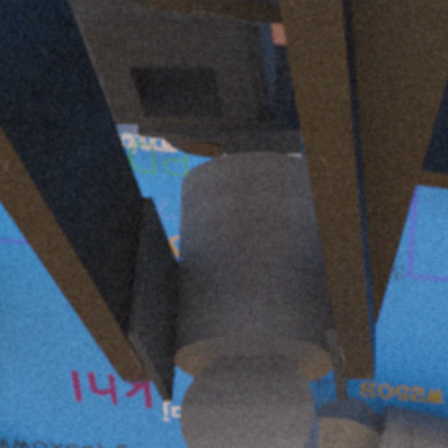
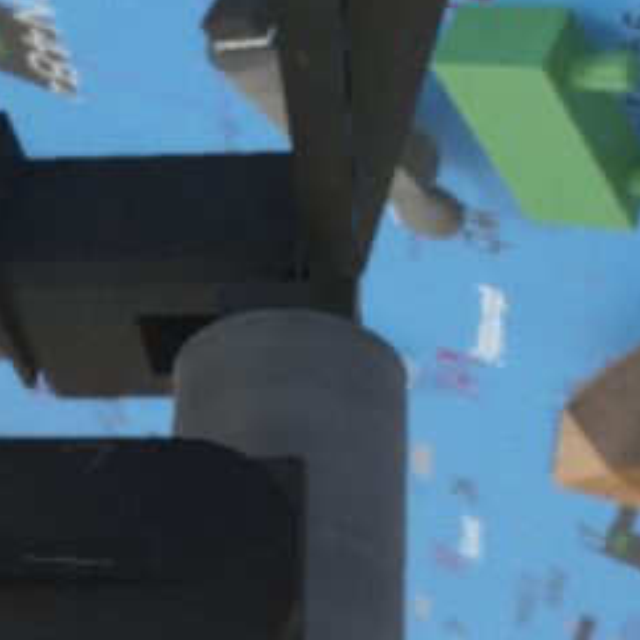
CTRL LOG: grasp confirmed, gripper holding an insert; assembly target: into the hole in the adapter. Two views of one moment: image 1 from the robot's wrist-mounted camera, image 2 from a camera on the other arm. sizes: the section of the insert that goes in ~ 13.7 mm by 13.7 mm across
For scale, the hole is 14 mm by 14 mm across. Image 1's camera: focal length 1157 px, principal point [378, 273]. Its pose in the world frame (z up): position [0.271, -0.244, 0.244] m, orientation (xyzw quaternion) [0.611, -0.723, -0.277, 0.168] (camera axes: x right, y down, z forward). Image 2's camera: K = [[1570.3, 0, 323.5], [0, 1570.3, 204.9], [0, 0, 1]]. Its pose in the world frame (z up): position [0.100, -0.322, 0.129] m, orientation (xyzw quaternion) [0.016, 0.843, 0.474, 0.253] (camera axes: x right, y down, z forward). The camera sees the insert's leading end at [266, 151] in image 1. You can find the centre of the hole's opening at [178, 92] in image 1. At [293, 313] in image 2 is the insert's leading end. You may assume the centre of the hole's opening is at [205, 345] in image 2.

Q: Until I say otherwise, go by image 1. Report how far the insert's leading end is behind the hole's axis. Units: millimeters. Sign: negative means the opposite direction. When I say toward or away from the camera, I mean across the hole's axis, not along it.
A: +8.5
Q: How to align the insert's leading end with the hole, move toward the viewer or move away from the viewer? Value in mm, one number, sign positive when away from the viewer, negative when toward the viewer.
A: -8.5
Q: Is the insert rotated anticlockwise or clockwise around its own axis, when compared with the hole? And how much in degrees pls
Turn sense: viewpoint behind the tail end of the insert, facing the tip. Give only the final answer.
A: 2° anticlockwise
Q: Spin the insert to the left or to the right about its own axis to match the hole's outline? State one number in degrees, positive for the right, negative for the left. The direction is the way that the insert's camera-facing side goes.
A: +2
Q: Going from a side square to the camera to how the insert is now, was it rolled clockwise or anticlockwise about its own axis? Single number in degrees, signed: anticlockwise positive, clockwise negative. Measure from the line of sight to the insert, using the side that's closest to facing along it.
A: +9
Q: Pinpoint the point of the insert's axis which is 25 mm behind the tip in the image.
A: [259, 276]
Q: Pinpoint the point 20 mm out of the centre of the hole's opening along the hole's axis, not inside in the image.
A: [167, 191]
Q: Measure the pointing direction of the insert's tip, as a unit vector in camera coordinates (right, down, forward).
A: [0.00, -0.88, 0.47]
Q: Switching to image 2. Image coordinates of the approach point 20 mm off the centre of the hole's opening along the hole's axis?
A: [197, 509]
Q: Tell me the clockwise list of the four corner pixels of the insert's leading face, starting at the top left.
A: [222, 283], [351, 277], [359, 342], [238, 347]
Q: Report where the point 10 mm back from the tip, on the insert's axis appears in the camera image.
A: [291, 399]
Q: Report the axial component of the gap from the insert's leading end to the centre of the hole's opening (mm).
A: 4.7
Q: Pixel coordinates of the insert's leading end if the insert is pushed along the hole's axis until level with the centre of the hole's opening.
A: [293, 275]
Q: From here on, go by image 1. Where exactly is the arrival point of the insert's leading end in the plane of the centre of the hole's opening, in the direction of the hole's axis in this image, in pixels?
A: [268, 129]
